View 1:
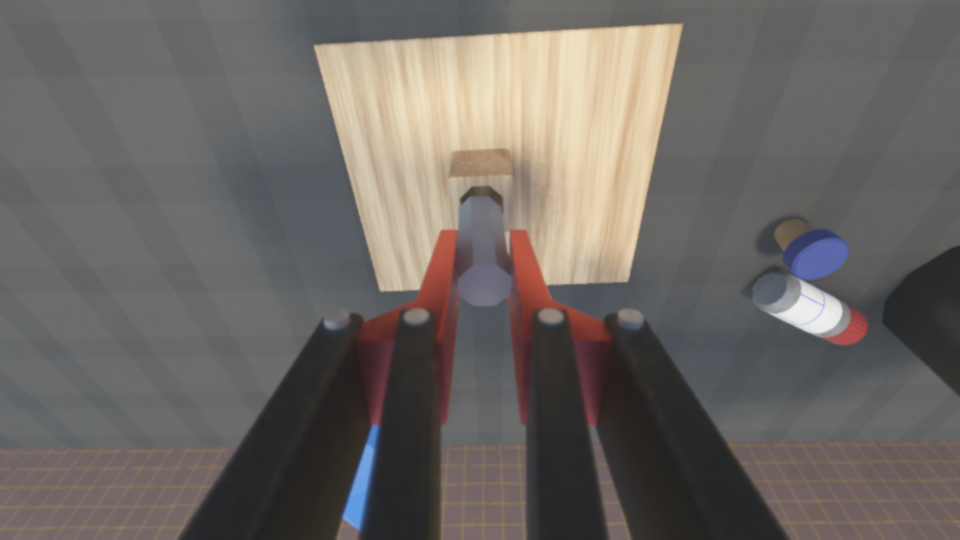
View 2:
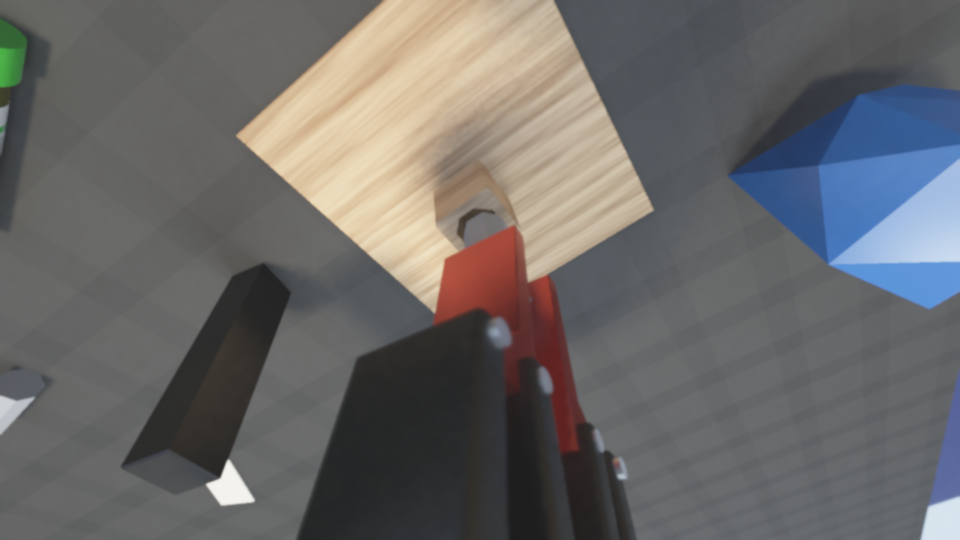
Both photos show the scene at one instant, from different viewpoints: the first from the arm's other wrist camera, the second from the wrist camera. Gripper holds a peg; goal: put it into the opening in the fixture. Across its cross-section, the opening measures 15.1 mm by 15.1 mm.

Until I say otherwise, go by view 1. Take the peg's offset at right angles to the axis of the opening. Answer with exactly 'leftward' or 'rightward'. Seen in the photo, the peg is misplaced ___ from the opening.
leftward

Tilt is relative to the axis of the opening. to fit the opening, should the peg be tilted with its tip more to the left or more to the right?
right

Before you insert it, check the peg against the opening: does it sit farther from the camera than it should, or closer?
Farther

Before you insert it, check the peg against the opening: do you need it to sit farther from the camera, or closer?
Closer

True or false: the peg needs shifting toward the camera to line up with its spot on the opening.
True
